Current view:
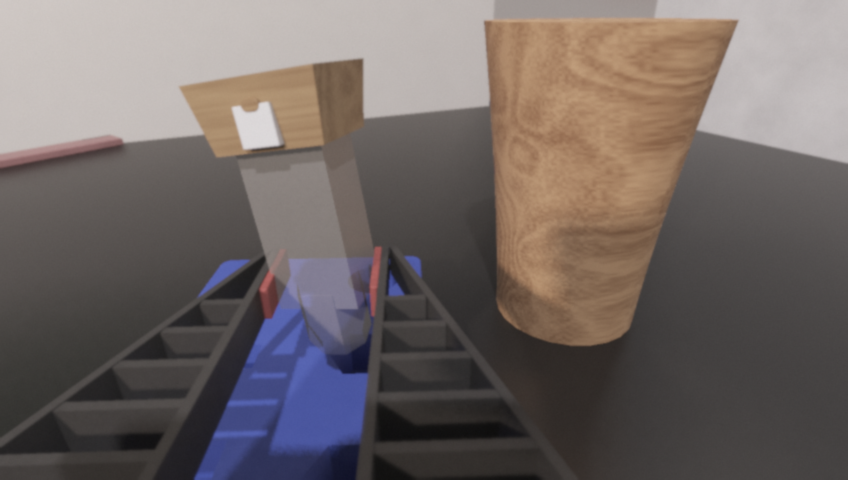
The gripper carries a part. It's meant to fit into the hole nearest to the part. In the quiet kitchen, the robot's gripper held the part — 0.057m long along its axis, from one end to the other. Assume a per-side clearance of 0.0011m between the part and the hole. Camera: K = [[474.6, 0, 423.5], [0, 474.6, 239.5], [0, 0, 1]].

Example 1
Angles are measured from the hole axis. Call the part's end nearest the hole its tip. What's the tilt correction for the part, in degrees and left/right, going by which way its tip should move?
7° left
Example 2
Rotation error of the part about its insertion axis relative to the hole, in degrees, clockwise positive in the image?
+16
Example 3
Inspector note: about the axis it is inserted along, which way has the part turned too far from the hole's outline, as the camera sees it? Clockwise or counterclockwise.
clockwise
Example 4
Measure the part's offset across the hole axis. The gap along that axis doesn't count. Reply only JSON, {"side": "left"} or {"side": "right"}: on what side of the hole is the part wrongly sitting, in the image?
{"side": "left"}
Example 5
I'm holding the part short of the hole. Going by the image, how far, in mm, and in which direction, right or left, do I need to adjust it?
4.4 mm, right
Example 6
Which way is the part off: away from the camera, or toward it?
toward
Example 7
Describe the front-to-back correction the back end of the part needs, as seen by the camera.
Leaning toward the camera
